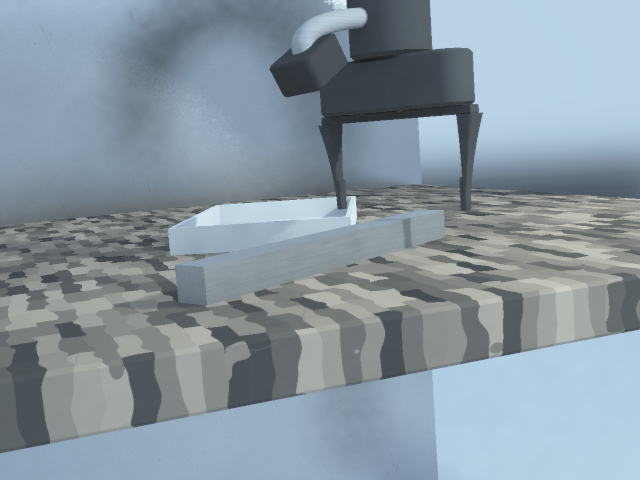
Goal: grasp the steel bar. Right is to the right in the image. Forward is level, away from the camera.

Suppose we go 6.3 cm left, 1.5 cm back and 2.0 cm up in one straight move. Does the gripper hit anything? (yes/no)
no
